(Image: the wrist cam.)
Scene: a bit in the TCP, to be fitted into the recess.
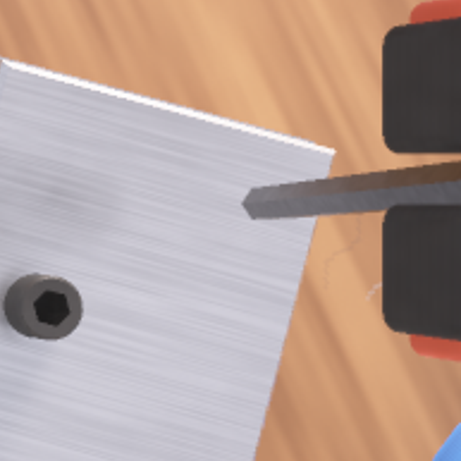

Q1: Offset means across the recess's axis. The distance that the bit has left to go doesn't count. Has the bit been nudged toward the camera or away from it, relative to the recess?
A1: Away from it

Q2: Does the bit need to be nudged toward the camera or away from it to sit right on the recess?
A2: Toward it

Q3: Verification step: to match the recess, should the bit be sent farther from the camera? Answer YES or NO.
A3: NO

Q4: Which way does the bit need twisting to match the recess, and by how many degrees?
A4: Clockwise, 15°

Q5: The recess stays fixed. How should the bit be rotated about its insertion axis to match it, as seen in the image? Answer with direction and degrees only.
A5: clockwise 15 degrees

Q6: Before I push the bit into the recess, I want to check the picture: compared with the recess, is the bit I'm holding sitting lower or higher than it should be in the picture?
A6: higher

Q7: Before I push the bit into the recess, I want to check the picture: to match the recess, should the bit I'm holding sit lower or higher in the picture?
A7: lower

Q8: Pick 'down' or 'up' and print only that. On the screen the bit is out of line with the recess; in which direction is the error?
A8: up

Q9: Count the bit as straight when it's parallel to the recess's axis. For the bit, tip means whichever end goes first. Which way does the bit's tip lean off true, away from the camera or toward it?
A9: Away

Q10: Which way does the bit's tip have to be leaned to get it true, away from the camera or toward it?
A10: Toward
